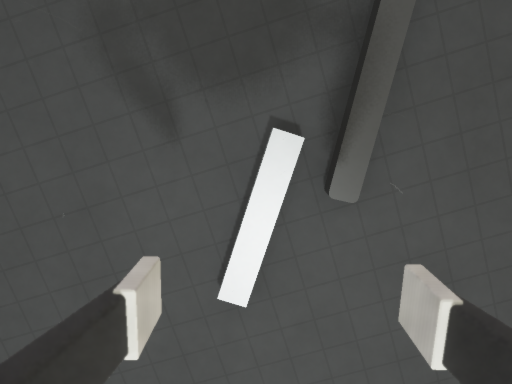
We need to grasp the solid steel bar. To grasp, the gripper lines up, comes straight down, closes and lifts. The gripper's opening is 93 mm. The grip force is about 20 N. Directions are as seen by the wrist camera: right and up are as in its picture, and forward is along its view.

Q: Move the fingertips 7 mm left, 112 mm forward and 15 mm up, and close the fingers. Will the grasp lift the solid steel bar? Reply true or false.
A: false
